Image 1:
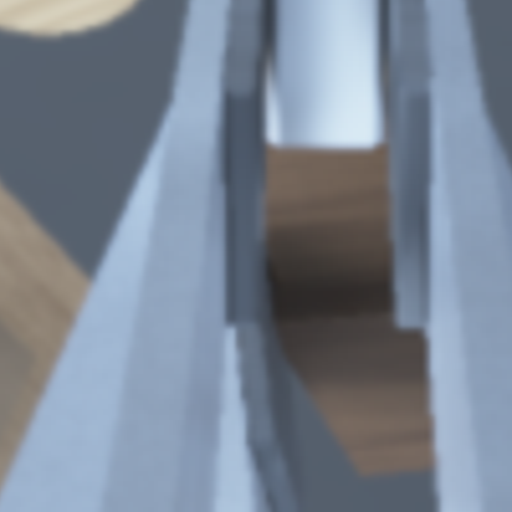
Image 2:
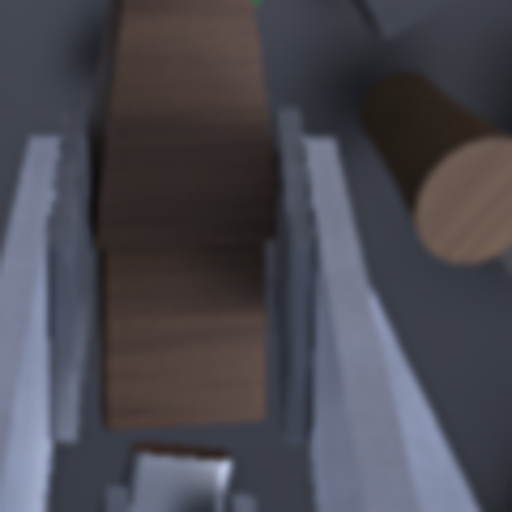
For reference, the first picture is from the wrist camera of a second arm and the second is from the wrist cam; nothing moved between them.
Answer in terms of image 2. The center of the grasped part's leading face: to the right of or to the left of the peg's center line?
Left
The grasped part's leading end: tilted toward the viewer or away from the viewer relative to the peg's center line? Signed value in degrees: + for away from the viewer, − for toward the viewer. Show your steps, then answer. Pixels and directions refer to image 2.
If it were straight, the grasped part would be seen about 61° from end-on
It's seen about 59° from end-on
Its tail end leans 61 - 59 = 2° toward the viewer, so its leading end points away from the viewer
Final answer: 2
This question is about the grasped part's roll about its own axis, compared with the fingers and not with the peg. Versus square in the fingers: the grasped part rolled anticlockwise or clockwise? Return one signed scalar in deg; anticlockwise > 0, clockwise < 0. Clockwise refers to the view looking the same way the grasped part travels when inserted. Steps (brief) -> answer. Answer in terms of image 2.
Across its leading end, its midline runs from [100, 409] to [258, 399]
Square in the fingers, that would run from [100, 404] to [259, 404]
So it's rolled about 7° anticlockwise
Final answer: 7
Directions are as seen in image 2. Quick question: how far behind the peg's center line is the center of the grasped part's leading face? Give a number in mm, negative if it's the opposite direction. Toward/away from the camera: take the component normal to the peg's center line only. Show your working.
Image 2: leading end at [179, 404], peg at [181, 451]
Image 1: leading end at [322, 91], peg at [326, 134]
Let g be the gap along the axis, d the offset away from image 2's camera, and s the offset to the right in image 2
s ≈ -1.0 mm
In image 2 it looks 4.1 mm out along the axis: 0.86 g + 0.51 d = 4.1
In image 1 it looks -3.4 mm out along the axis: 0.67 g - 0.72 d + 0.17 s = -3.4
Solving: g = 1.4 mm, d = 5.7 mm
Final answer: 5.7
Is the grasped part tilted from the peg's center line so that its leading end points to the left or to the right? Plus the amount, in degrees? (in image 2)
10 degrees right
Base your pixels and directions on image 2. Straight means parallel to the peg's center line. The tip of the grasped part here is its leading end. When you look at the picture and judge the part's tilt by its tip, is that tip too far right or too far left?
The tip is too far right.
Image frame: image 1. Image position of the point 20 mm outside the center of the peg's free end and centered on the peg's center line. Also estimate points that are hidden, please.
[325, 294]
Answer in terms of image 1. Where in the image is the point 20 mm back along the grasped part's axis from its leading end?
[361, 248]
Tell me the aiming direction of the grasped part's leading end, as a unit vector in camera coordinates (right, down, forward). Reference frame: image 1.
[-0.17, -0.75, -0.63]
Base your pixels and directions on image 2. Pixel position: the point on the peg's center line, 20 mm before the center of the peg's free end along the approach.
[221, 252]
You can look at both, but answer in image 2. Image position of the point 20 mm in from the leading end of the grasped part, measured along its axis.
[180, 208]
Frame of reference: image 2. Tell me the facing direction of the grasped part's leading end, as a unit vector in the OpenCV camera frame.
[0.00, 0.95, 0.31]
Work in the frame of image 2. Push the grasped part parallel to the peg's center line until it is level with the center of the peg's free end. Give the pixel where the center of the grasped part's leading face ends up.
[177, 417]
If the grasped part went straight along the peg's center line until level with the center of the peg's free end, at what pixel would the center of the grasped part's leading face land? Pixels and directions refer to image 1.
[322, 79]
